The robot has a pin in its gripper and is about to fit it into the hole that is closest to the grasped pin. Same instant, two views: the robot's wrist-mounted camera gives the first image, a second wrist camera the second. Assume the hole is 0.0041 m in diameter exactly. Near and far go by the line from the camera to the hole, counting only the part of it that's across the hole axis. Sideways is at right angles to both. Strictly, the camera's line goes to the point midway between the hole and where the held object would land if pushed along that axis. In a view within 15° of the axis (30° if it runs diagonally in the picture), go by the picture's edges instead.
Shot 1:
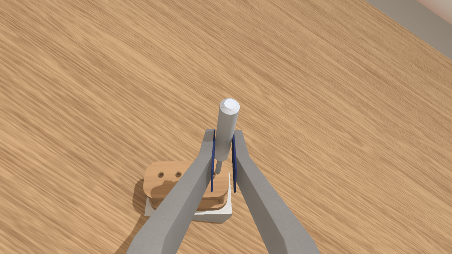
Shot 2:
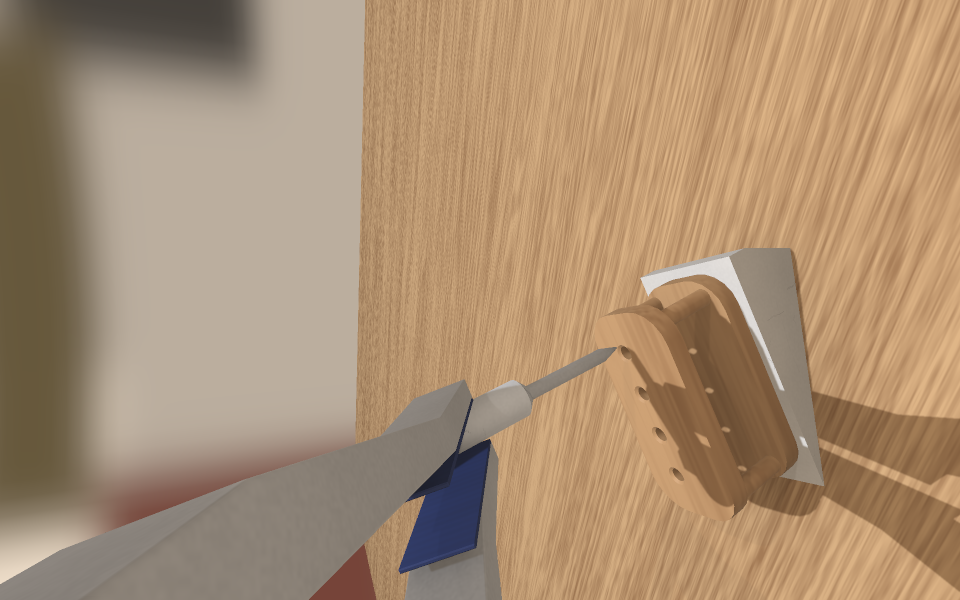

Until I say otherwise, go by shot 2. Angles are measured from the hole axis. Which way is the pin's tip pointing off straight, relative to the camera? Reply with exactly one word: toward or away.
away
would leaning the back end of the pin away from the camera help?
yes
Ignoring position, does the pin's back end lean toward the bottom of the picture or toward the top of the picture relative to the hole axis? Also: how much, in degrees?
Up, 1.9 degrees
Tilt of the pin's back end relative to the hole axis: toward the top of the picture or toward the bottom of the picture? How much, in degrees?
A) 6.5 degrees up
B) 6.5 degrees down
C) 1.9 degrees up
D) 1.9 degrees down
C
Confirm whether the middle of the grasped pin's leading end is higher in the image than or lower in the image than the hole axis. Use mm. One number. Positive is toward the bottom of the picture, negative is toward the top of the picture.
-2.6
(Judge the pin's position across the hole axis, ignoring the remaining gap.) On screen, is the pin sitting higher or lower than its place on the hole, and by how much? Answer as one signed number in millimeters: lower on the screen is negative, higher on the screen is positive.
+2.6 mm
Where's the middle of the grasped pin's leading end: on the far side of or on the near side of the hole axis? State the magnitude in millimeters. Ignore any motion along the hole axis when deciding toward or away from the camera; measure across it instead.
Near side, 3.2 mm
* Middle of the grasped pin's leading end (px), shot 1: (217, 174)
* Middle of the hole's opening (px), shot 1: (212, 173)
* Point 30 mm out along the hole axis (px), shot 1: (212, 153)
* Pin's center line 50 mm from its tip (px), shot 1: (223, 142)
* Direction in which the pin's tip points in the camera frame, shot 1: [-0.09, 0.52, 0.85]
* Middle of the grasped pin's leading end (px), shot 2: (616, 347)
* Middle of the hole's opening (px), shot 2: (624, 353)
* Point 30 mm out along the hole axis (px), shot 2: (541, 403)
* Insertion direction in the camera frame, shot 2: [0.84, -0.39, 0.39]
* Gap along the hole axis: 3.4 mm
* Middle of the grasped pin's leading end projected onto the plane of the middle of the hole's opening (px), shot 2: (624, 342)
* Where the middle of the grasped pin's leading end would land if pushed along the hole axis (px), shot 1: (217, 176)
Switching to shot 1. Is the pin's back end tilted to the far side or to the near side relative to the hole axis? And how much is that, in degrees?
Near side, 4.3 degrees
